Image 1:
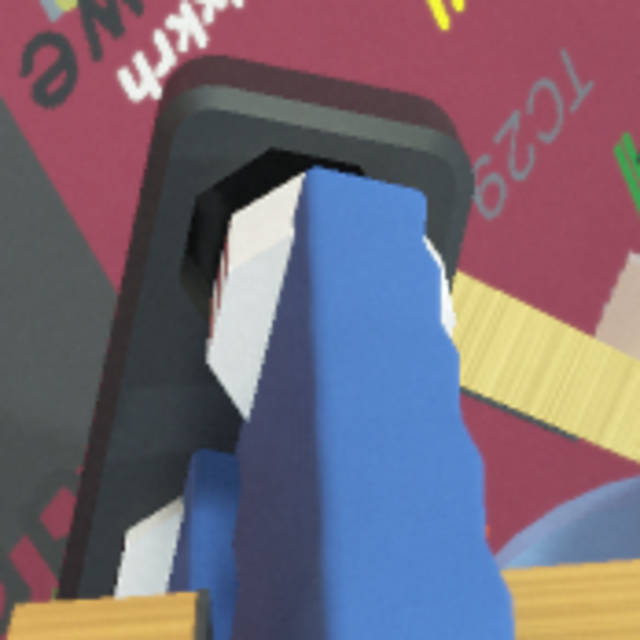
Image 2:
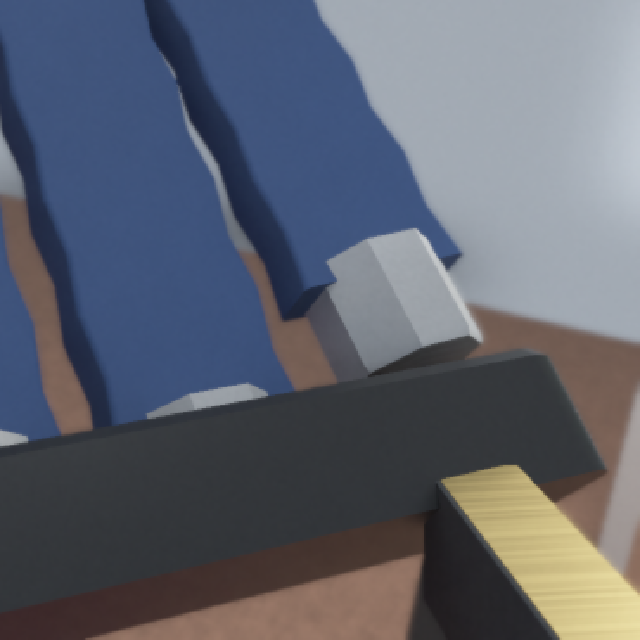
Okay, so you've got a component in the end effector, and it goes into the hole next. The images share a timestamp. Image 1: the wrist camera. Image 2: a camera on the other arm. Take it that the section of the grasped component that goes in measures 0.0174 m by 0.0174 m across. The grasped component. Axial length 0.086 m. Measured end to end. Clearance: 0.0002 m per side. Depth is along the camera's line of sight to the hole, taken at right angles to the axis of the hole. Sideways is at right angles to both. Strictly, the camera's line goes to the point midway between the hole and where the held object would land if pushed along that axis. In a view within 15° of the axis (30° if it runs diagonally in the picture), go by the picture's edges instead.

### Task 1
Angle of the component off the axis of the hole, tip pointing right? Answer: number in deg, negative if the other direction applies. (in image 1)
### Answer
1
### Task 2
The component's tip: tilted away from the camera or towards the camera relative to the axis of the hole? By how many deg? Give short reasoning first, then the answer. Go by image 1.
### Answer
If it were straight, the component would be seen about 16° from end-on
It's seen about 19° from end-on
Its back end leans 19 - 16 = 3° away from the camera, so its tip points towards the camera
=> 3° towards
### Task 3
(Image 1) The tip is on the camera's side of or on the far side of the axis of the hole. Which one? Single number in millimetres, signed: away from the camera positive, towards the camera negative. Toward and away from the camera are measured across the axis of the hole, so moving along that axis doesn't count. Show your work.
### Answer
Image 1: tip at (326, 276), hole at (292, 259)
Image 2: tip at (415, 369), hole at (415, 400)
Let g be the gap along the axis, d the offset away from image 1's camera, and s the offset to the right in image 1
s ≈ 2.6 mm
In image 1 it looks 1.6 mm out along the axis: 0.26 g + 0.97 d - 0.02 s = 1.6
In image 2 it looks 3.4 mm out along the axis: 0.97 g + 0.19 d + 0.14 s = 3.4
Solving: g = 3.0 mm, d = 0.9 mm
=> 0.9
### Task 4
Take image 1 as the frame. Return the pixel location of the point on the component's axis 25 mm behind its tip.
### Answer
(334, 390)
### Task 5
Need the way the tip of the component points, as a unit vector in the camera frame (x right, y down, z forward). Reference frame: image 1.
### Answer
[-0.04, -0.21, 0.98]
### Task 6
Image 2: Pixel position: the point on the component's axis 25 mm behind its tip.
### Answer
(330, 204)
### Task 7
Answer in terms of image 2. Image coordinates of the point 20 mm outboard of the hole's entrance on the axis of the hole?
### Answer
(354, 263)
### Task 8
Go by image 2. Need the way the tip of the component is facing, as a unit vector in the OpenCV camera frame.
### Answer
[0.32, 0.83, -0.46]
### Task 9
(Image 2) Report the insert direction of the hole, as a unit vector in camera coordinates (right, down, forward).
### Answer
[0.26, 0.84, -0.47]
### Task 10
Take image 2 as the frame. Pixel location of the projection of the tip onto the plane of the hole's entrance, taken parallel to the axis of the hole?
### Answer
(424, 391)
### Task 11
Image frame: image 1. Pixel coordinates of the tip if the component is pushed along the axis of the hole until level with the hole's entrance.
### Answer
(325, 267)
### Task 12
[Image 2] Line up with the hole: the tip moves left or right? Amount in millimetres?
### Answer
1.5 mm left
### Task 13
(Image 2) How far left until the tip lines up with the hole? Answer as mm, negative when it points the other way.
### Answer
1.5
